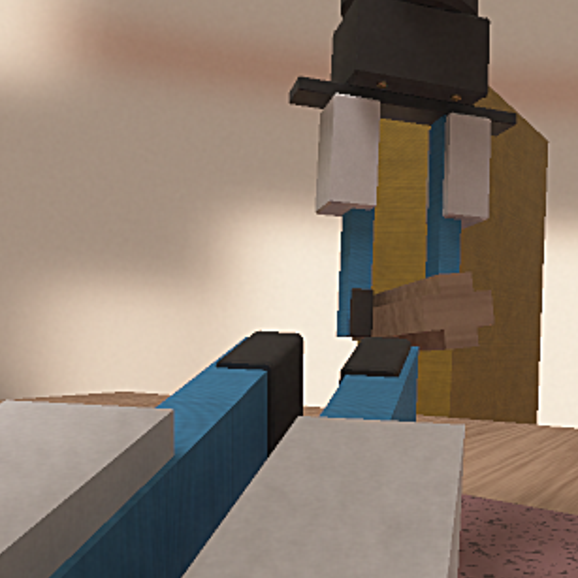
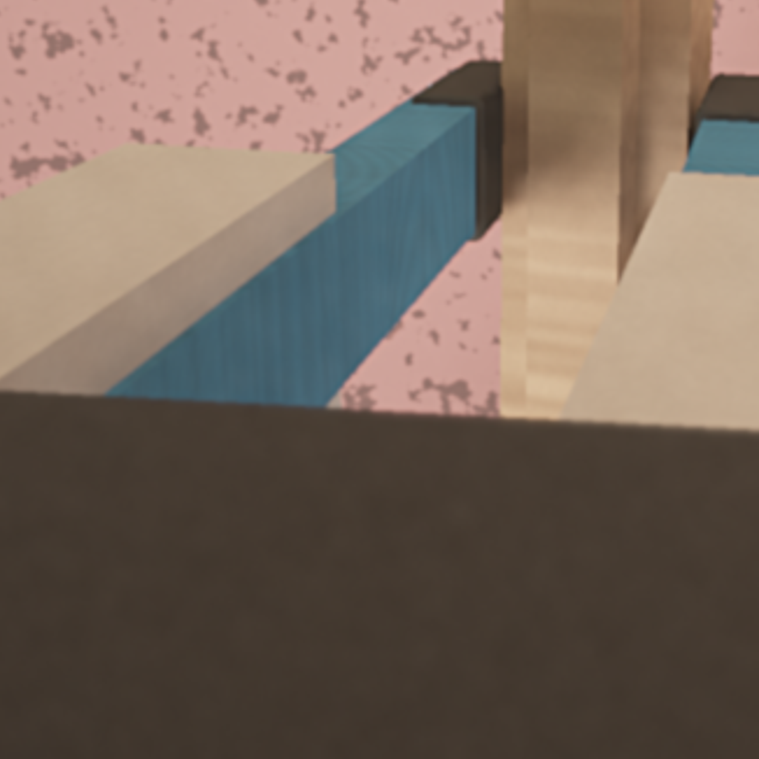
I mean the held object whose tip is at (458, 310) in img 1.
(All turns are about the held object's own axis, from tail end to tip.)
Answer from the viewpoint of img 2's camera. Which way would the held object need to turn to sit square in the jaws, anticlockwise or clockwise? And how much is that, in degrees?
8° anticlockwise
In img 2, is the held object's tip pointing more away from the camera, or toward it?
away
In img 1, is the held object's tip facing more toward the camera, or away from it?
toward
